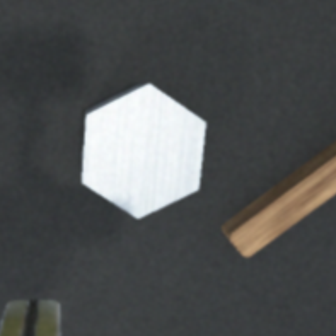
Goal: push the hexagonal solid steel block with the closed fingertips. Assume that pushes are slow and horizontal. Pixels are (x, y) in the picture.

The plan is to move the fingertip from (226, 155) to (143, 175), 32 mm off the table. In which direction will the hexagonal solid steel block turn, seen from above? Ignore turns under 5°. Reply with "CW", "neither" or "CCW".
CW
